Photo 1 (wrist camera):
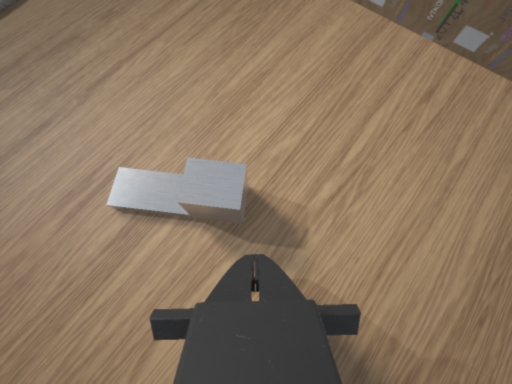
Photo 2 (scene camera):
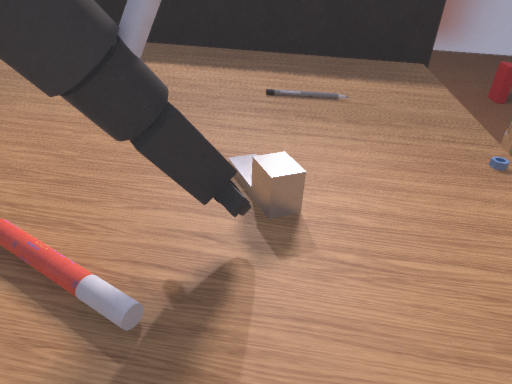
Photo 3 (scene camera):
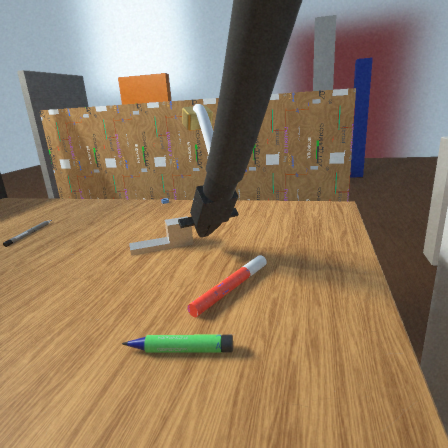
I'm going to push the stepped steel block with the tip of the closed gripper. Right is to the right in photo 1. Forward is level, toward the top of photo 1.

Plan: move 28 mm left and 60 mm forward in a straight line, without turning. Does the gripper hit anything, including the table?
Yes
